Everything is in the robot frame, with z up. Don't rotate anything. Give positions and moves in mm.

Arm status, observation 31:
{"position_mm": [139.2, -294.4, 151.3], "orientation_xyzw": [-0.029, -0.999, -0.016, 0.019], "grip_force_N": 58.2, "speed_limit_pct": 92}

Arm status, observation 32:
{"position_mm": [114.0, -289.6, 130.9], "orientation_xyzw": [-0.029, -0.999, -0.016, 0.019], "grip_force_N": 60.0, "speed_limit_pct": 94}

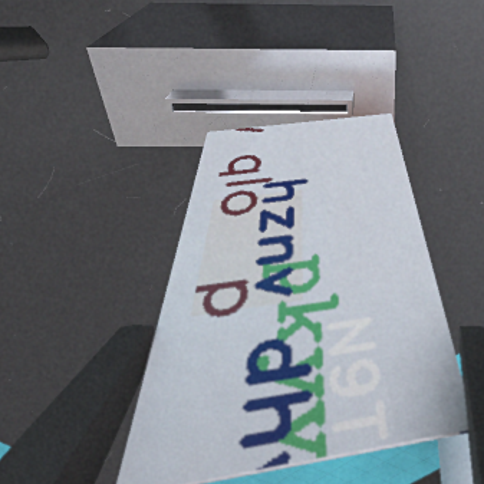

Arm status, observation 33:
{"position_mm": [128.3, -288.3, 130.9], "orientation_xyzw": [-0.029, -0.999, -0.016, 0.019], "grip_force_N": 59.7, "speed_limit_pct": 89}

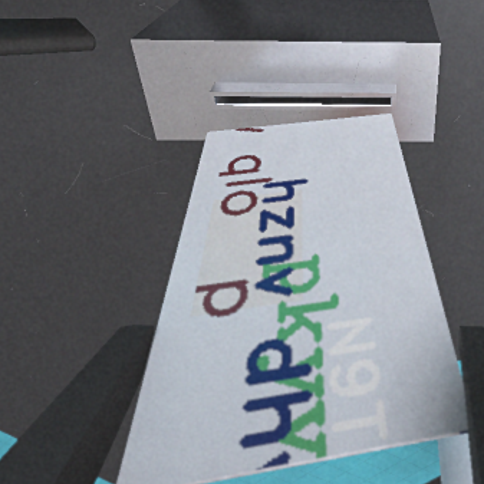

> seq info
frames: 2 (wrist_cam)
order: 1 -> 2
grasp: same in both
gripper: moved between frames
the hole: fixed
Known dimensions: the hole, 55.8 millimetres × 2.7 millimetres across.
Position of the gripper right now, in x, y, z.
[128.3, -288.3, 130.9]
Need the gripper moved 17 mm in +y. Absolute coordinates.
[128.3, -271.3, 130.9]
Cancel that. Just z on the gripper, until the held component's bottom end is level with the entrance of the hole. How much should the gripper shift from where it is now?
[0.0, 0.0, -12.5]
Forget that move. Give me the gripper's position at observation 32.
[114.0, -289.6, 130.9]
